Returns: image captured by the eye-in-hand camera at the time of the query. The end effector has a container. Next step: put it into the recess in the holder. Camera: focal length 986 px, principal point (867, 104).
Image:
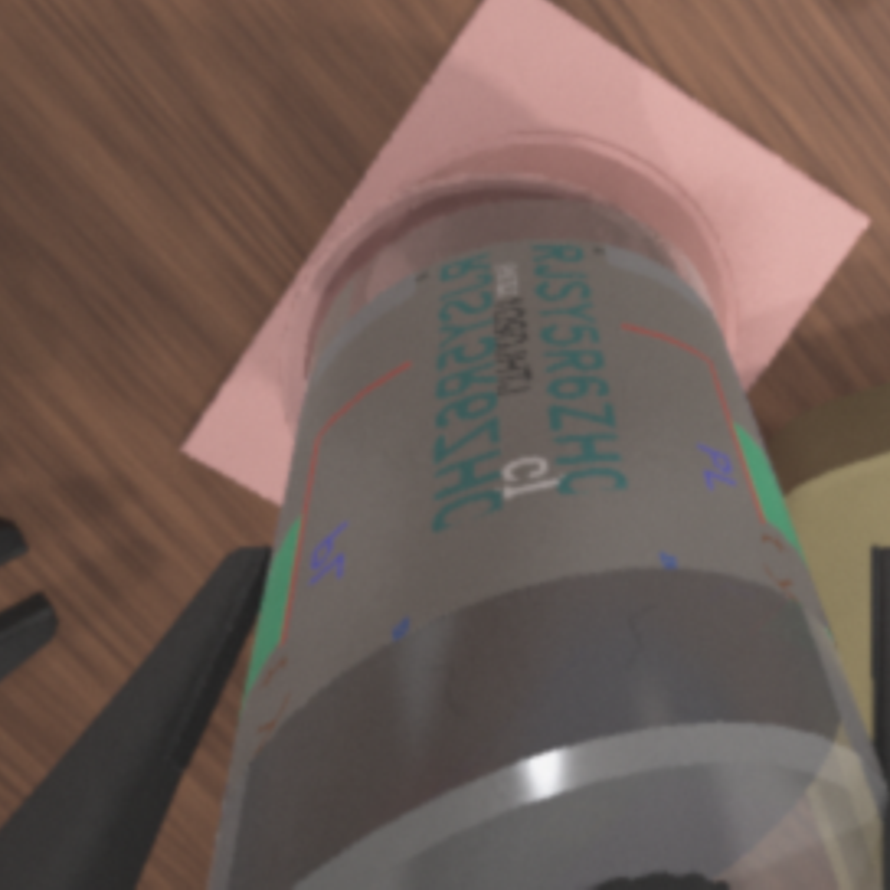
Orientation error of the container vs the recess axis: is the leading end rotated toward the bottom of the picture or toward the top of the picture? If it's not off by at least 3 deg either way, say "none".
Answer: Up

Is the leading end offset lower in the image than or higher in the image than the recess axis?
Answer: Higher

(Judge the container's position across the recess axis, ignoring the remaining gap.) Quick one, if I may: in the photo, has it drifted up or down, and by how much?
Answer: Up, 9 mm

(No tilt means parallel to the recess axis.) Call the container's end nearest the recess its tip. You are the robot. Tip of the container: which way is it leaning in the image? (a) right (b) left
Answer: b

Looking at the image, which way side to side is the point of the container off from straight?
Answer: Left
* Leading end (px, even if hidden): (526, 356)
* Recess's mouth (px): (503, 381)
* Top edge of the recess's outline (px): (493, 190)
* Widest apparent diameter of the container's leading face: 377 px
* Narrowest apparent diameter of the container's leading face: 280 px
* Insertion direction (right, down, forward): [-0.09, -0.13, 0.99]
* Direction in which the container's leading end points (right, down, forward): [-0.35, -0.42, 0.84]
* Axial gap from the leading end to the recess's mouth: 12 mm
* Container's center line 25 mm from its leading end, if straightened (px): (480, 425)
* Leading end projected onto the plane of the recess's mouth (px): (543, 330)
